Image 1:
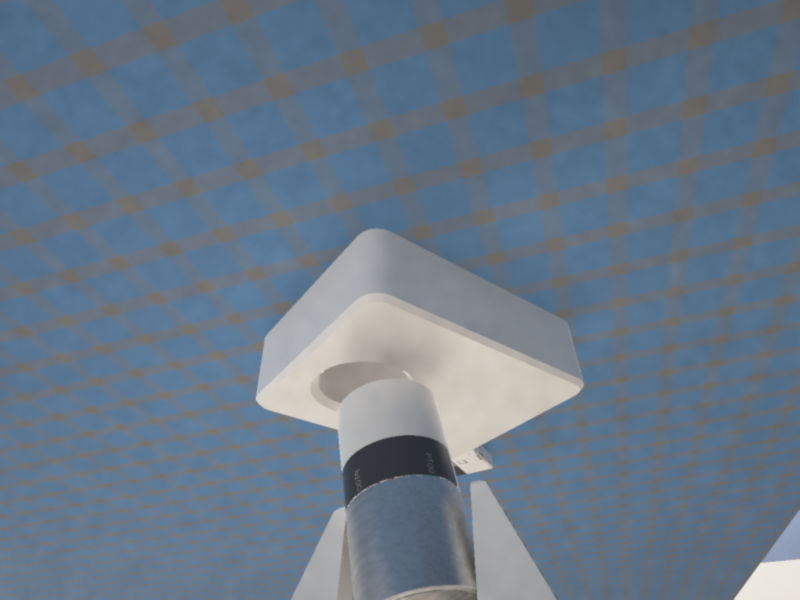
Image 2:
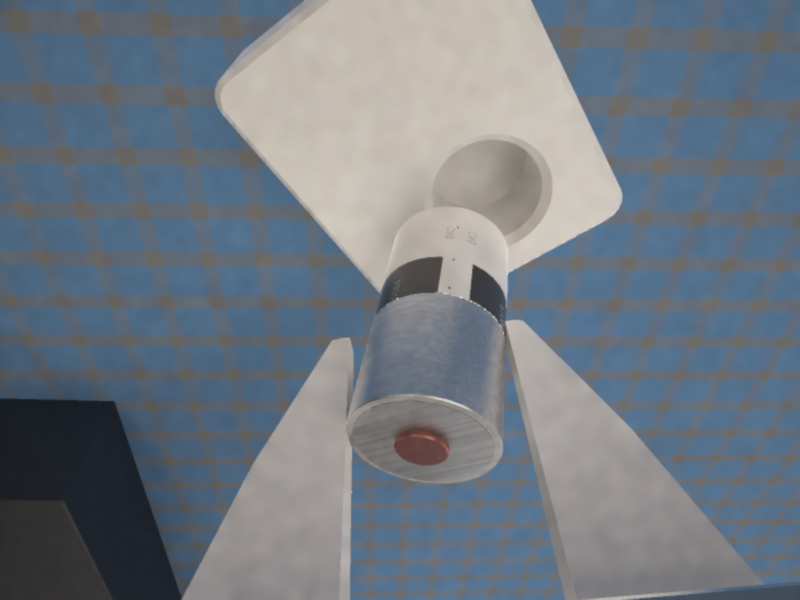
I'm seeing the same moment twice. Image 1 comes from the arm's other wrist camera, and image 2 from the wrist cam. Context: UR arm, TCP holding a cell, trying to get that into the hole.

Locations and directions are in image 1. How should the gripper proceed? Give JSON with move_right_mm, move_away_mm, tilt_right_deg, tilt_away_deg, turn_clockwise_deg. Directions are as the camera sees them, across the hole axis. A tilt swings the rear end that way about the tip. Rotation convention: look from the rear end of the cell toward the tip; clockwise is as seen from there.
{"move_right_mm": -6.3, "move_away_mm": 10.9, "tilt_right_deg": -7, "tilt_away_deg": 11, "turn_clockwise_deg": 0}
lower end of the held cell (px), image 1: (386, 411)
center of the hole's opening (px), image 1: (363, 390)
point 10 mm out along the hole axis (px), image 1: (363, 422)
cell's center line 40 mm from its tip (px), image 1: (414, 565)
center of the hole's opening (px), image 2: (488, 196)
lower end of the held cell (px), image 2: (450, 253)
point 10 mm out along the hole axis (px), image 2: (495, 217)
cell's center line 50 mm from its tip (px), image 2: (422, 444)
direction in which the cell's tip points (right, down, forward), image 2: [0.16, -0.69, 0.71]
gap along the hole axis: 12.4 mm
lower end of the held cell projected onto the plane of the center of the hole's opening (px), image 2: (444, 226)
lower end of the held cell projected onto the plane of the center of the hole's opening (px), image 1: (386, 370)
